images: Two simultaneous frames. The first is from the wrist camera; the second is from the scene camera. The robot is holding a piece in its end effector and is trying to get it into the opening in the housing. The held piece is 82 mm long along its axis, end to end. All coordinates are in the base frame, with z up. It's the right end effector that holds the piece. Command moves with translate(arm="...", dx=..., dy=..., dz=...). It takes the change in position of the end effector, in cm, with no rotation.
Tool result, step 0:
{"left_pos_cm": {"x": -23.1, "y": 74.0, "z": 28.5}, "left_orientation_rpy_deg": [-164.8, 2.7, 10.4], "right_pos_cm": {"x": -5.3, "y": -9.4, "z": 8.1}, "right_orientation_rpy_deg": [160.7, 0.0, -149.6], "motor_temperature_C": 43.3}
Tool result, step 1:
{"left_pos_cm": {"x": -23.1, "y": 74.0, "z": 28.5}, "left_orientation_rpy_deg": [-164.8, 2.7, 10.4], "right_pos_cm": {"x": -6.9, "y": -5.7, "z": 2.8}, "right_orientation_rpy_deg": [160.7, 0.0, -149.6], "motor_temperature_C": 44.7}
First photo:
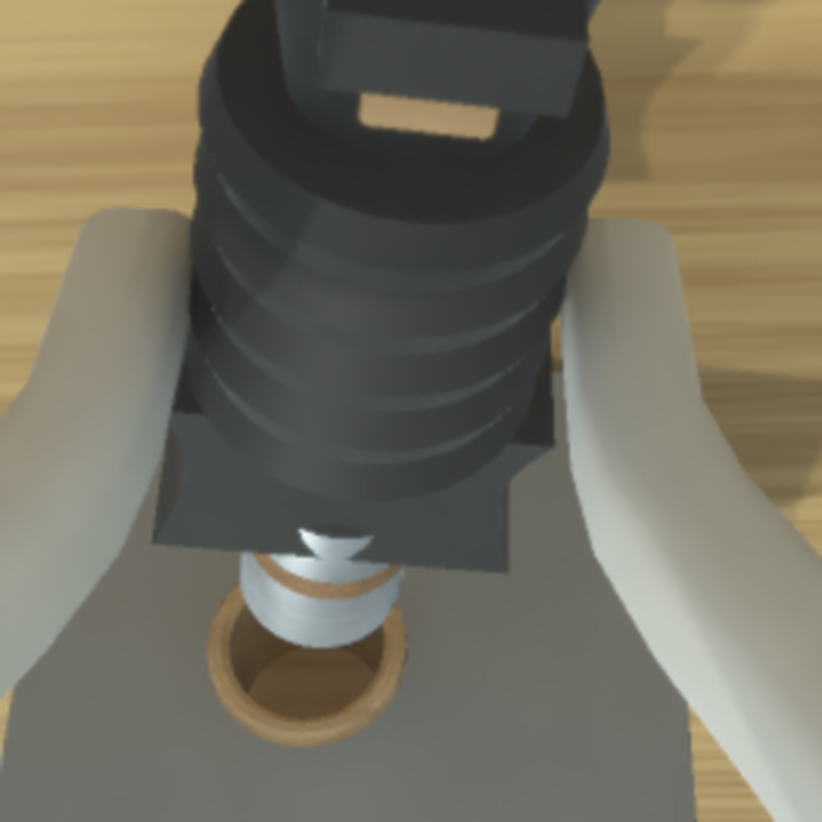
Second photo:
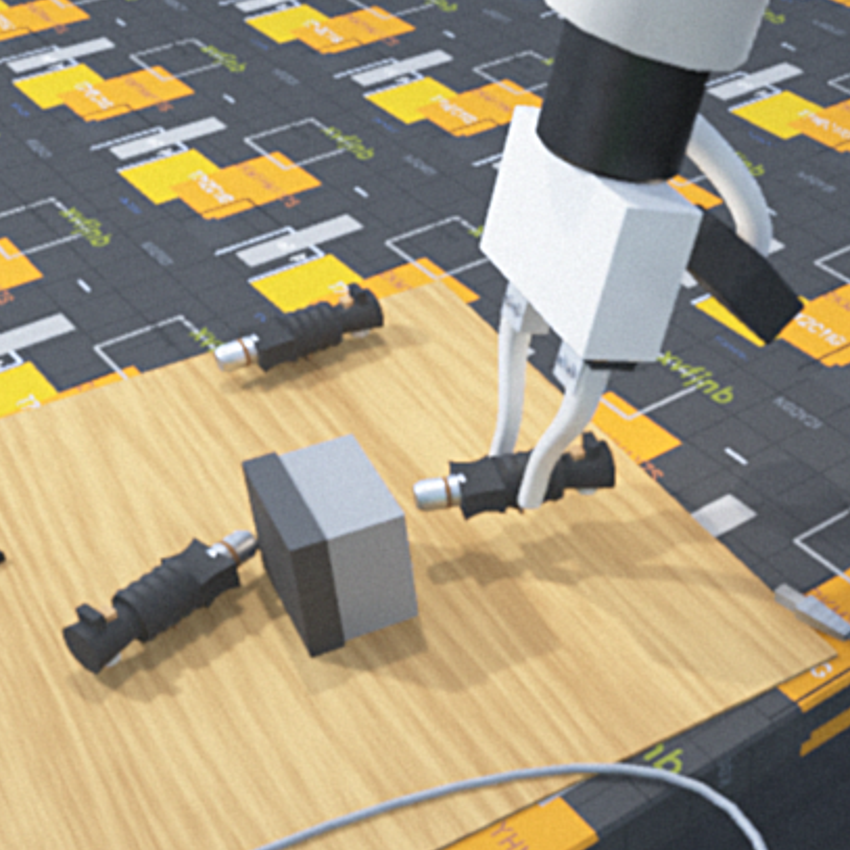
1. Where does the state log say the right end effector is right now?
{"x": -6.9, "y": -5.7, "z": 2.8}
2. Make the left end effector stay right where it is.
translate(arm="left", dx=0.0, dy=0.0, dz=0.0)
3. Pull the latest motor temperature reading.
44.7 C
